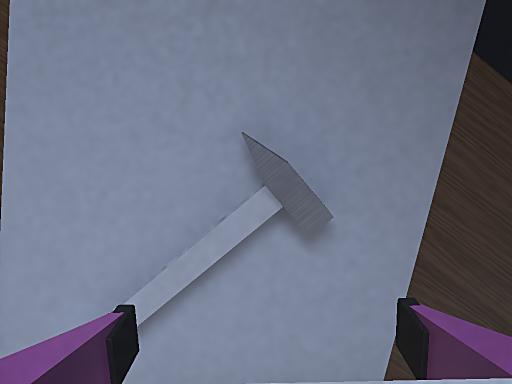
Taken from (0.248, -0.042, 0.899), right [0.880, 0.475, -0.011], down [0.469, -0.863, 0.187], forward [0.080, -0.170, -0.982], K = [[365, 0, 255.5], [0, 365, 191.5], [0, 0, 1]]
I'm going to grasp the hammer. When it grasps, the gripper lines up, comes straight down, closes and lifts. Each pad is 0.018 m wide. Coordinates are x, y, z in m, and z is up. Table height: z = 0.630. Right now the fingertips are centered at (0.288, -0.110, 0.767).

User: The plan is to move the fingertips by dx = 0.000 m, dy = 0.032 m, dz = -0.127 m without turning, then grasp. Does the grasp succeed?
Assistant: Yes

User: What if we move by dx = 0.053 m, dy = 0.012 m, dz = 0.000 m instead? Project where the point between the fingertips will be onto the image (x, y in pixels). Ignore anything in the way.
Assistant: (396, 358)

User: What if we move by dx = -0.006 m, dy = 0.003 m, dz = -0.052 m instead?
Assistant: (256, 262)

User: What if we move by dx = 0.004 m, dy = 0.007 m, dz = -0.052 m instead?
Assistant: (276, 265)

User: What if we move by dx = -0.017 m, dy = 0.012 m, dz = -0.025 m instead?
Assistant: (245, 257)

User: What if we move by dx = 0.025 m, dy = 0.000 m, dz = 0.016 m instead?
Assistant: (327, 380)

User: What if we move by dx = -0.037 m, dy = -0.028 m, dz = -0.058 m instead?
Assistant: (182, 279)
